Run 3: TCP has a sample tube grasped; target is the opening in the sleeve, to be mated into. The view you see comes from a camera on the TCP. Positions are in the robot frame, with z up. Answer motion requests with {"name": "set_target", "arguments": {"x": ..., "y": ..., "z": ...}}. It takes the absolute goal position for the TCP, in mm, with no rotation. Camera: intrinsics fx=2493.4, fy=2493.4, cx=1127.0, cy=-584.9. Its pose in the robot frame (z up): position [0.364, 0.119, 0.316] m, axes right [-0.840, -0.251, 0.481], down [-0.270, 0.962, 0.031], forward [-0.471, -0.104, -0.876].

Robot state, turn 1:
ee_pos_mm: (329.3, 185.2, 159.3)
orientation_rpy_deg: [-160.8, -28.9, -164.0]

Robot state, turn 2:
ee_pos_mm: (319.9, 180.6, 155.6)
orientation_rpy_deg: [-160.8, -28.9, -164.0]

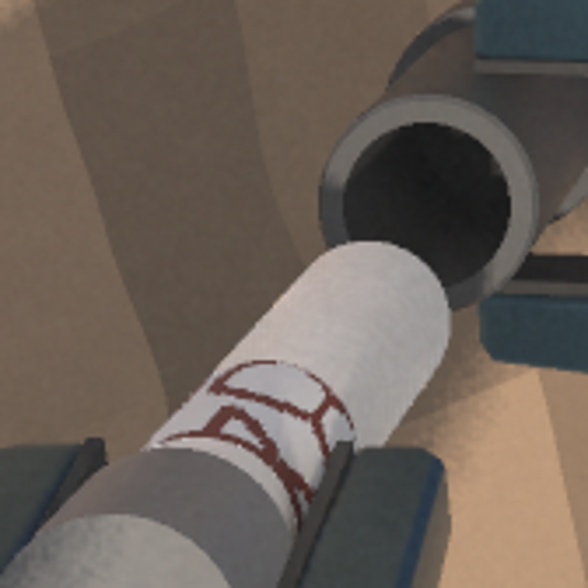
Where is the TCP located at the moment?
(319.9, 180.6, 155.6)

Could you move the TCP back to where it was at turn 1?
{"name": "set_target", "arguments": {"x": 329.3, "y": 185.2, "z": 159.3}}

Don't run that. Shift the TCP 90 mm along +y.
{"name": "set_target", "arguments": {"x": 319.9, "y": 270.6, "z": 155.6}}
